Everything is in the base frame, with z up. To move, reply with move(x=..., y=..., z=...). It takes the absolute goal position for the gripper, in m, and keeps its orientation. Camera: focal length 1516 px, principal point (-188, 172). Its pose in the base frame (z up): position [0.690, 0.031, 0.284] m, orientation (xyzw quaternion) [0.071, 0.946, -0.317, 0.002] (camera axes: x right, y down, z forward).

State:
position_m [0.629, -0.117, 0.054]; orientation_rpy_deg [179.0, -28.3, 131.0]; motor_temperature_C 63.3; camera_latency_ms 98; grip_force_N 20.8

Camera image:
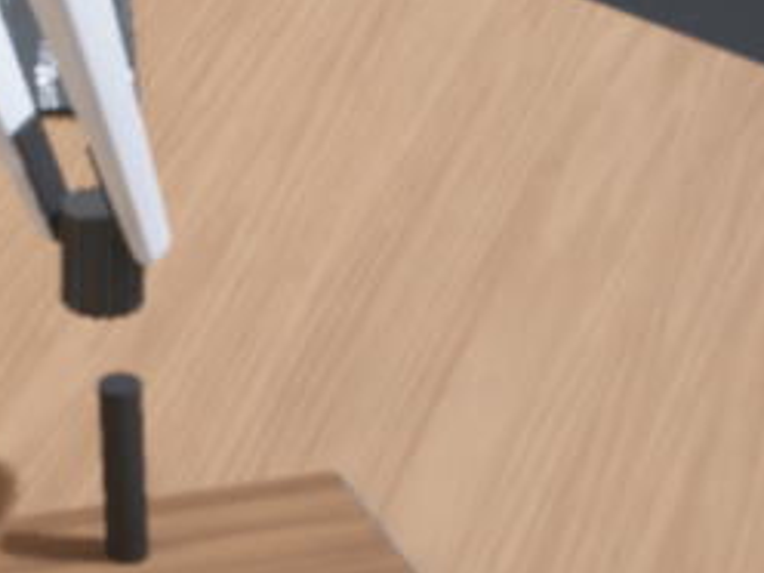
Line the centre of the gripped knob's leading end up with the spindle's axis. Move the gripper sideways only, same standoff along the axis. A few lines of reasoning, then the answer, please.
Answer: Now at [0.629, -0.117, 0.054]
Move by [0.001, 0.012, 0.008]
x: 0.629 + 0.001 = 0.630
y: -0.117 + 0.012 = -0.105
z: 0.054 + 0.008 = 0.062
Answer: move(x=0.630, y=-0.105, z=0.062)
